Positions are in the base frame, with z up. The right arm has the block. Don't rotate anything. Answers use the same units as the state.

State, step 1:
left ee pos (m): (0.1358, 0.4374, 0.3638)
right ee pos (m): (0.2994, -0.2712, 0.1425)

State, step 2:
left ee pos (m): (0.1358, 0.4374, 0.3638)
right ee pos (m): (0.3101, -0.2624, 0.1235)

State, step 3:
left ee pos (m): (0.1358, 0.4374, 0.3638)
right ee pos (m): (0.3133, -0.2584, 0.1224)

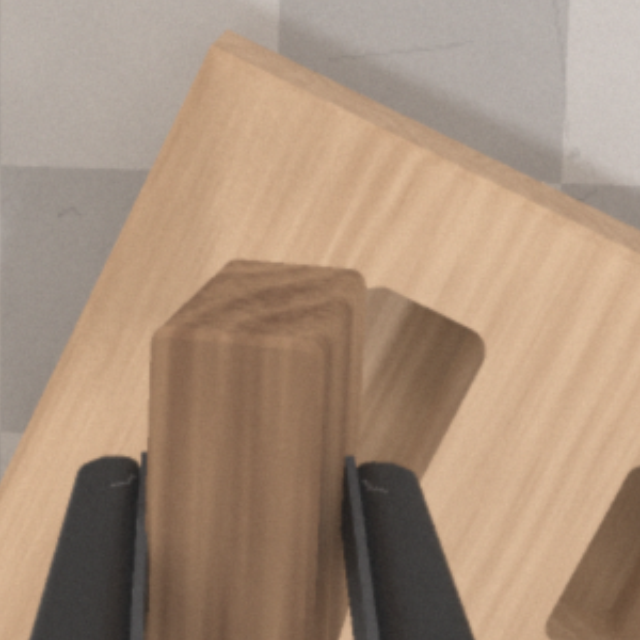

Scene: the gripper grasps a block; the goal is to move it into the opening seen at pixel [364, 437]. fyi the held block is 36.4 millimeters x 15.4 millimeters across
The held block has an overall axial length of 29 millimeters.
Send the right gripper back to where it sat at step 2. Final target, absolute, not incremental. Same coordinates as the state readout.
(0.3101, -0.2624, 0.1235)
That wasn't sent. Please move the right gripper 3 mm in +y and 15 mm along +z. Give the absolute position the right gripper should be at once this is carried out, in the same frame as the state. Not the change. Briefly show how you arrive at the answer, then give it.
Now at (0.3133, -0.2584, 0.1224)
Move by (0.0000, 0.0030, 0.0150)
x: 0.3133 + 0.0000 = 0.3133
y: -0.2584 + 0.0030 = -0.2554
z: 0.1224 + 0.0150 = 0.1374
Final answer: (0.3133, -0.2554, 0.1374)
